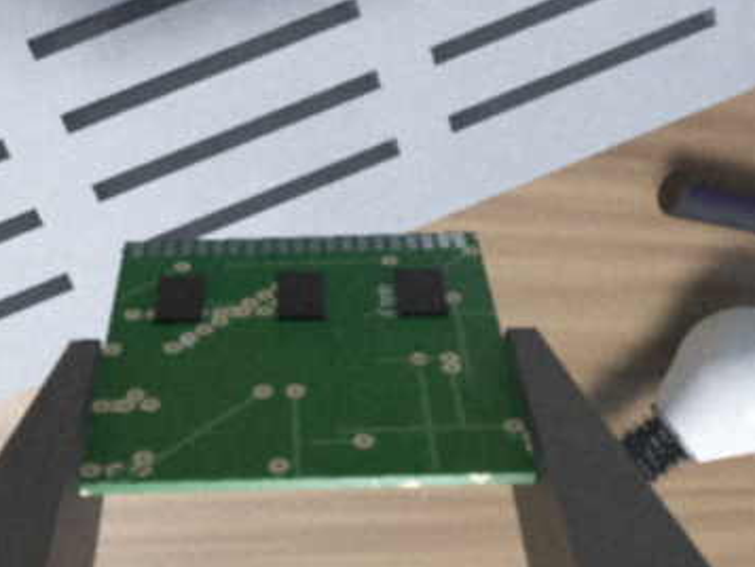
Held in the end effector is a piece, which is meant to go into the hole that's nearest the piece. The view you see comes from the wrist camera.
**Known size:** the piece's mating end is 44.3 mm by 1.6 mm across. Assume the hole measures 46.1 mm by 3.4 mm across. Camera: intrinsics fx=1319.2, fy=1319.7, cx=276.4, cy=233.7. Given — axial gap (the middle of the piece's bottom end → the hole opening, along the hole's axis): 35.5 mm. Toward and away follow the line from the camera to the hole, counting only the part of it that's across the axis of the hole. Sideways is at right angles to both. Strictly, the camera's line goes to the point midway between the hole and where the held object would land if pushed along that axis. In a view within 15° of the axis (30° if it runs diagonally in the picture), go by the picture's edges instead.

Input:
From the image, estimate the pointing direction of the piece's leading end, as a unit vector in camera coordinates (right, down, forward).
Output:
[0.00, -0.51, 0.86]

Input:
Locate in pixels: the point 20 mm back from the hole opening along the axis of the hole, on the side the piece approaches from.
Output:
(271, 197)

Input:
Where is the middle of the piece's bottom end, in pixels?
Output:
(299, 241)

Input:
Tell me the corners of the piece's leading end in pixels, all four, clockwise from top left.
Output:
(126, 240), (473, 230), (472, 241), (128, 251)

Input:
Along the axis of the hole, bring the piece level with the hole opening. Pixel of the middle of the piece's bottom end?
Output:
(235, 125)

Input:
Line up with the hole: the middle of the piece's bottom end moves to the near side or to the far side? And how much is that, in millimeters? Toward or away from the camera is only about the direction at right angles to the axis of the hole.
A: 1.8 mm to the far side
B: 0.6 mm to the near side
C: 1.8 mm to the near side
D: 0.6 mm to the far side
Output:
A

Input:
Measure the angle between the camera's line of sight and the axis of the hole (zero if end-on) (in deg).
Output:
28°

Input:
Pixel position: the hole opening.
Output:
(238, 136)

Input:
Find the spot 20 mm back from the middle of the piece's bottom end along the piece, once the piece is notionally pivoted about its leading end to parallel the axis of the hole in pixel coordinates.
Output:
(347, 326)

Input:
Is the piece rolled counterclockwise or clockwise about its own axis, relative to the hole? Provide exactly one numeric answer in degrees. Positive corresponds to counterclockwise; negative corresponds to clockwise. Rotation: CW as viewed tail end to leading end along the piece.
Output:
-15

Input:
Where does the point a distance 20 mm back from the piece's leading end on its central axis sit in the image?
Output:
(302, 332)
